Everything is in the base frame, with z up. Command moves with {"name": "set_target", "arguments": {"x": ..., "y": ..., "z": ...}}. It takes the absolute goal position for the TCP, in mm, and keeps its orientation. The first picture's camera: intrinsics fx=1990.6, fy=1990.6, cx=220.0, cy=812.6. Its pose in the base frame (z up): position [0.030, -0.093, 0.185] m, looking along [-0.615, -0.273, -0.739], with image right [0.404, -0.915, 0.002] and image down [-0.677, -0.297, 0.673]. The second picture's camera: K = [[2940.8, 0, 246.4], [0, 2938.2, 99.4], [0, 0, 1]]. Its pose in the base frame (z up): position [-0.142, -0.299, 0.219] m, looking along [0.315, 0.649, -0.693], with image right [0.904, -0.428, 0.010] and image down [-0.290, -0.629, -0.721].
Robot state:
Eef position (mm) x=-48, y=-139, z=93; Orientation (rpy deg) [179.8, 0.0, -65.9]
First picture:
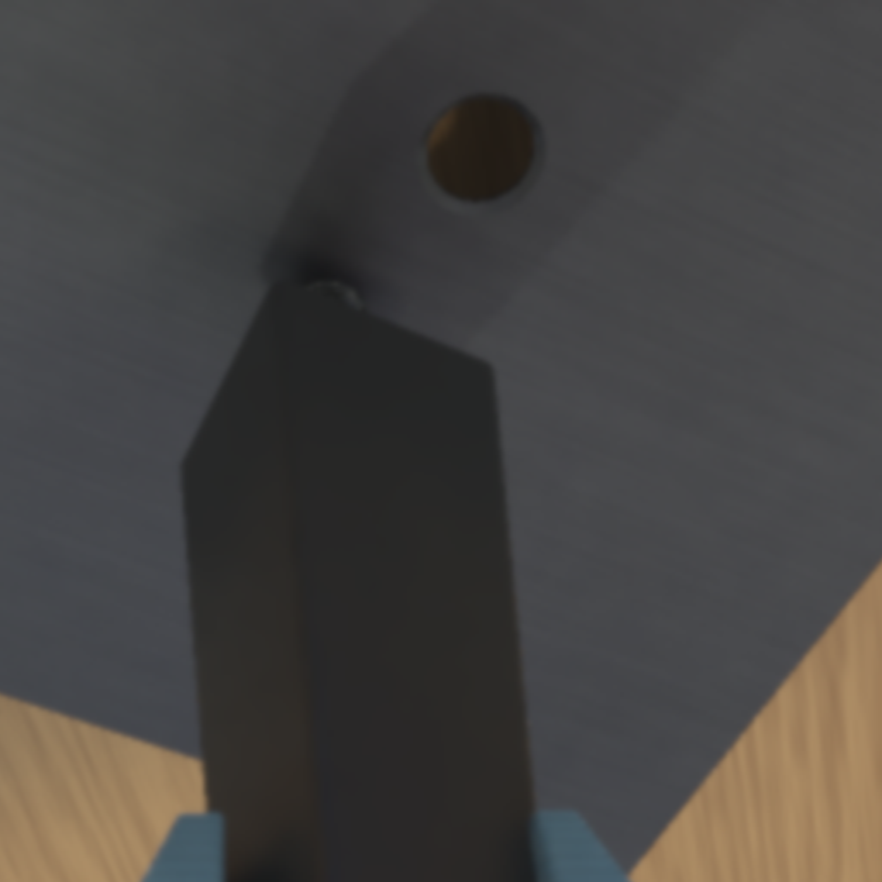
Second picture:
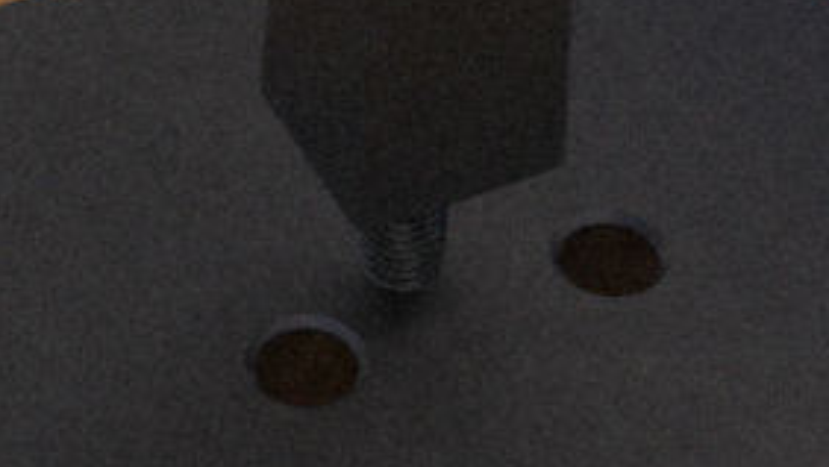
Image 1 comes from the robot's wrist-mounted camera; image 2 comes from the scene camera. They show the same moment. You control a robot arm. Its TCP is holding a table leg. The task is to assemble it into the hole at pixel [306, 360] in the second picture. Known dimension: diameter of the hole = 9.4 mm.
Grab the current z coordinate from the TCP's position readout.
93 mm

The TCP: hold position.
{"name": "set_target", "arguments": {"x": -48, "y": -139, "z": 93}}
